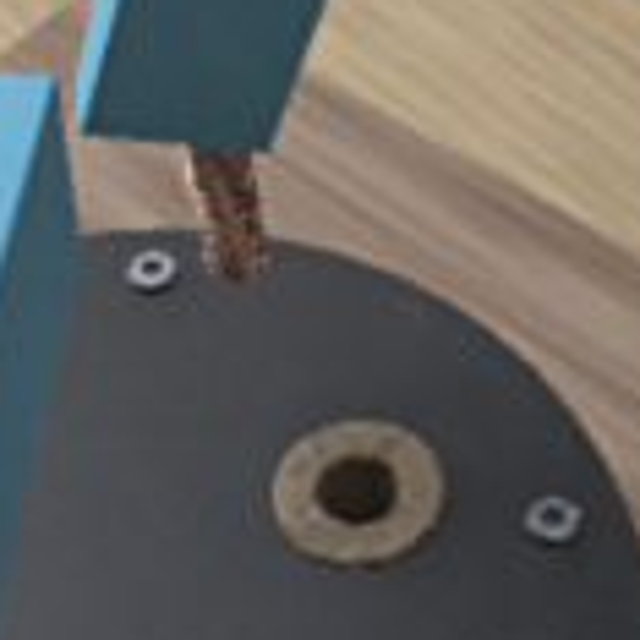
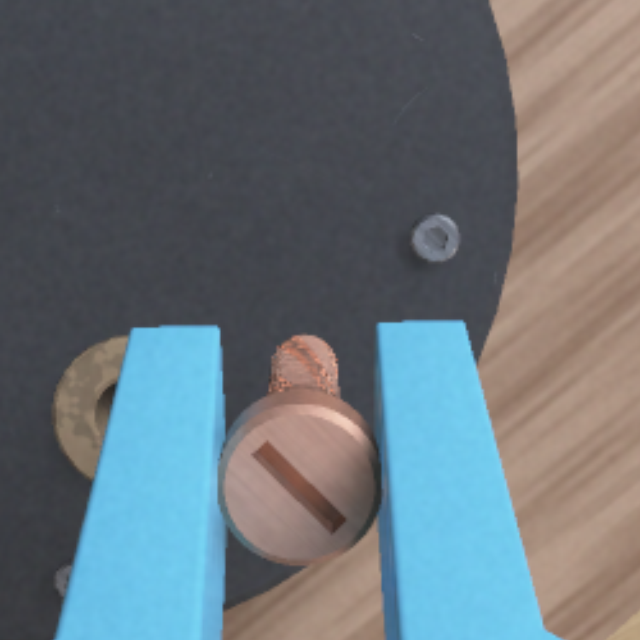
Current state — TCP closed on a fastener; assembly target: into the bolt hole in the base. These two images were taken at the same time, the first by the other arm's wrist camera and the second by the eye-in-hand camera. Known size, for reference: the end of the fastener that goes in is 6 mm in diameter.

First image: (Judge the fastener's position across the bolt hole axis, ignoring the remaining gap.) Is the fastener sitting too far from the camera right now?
Yes

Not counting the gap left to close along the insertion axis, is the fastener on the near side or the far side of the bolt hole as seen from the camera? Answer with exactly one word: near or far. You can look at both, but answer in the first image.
far

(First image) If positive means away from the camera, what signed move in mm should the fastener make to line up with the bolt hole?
-16.6 mm

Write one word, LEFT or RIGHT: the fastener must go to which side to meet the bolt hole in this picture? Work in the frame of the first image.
RIGHT

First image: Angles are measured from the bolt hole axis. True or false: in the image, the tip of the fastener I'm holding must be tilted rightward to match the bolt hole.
False

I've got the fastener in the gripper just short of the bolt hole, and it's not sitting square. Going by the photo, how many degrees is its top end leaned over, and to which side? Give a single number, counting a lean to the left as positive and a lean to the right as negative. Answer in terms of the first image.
3°
